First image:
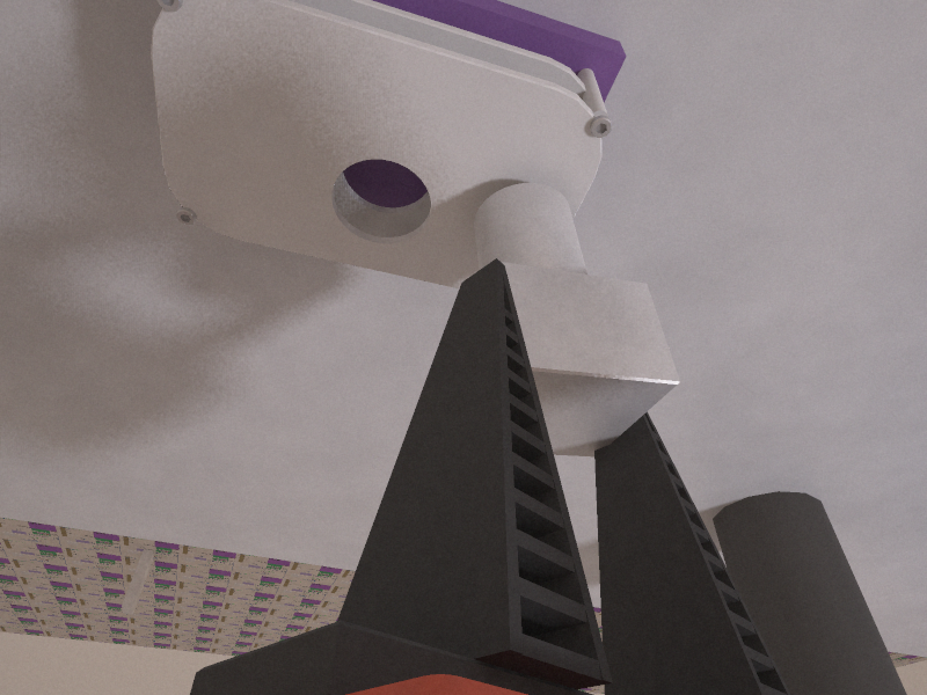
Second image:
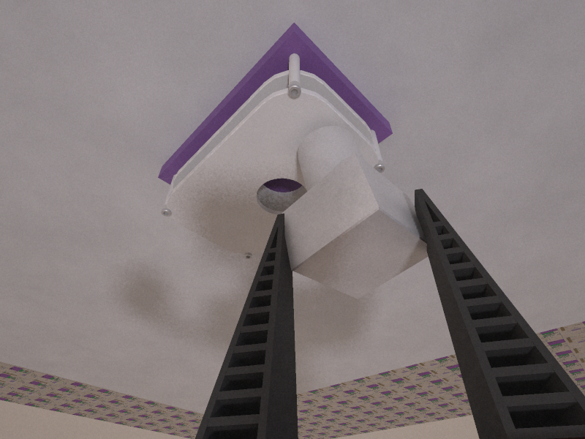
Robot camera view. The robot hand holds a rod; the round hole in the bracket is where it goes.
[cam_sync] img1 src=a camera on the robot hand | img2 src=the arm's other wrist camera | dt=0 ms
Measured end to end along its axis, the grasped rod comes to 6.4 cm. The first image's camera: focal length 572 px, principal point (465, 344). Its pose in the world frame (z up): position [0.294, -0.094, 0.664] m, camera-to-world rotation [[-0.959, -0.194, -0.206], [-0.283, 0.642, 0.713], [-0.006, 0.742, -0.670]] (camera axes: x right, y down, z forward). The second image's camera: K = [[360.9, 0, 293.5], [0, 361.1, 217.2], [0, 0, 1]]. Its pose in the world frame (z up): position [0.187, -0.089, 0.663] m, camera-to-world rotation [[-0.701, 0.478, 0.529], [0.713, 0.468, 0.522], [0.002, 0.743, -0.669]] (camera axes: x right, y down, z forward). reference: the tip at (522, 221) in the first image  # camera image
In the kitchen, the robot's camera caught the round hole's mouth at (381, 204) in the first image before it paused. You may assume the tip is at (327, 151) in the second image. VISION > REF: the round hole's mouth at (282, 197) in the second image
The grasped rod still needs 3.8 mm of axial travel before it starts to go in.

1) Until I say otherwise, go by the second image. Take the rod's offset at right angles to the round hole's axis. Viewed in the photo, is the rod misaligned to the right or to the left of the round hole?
Right
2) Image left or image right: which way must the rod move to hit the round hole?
Image left
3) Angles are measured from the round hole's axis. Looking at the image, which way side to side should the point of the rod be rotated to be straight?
Right
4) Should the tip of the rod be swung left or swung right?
It should be swung right.
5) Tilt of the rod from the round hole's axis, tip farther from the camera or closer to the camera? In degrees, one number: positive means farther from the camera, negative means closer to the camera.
0
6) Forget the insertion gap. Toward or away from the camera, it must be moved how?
Away from the camera
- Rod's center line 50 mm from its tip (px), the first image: (550, 367)
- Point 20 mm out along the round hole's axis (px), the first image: (373, 247)
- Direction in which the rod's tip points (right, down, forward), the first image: [-0.08, -0.82, 0.57]
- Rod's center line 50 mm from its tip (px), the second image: (356, 231)
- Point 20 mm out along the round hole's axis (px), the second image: (281, 225)
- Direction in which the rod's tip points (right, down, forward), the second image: [-0.16, -0.72, 0.67]
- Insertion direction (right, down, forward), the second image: [0.00, -0.74, 0.67]
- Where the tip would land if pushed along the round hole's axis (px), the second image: (326, 146)
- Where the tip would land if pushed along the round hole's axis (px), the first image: (521, 213)
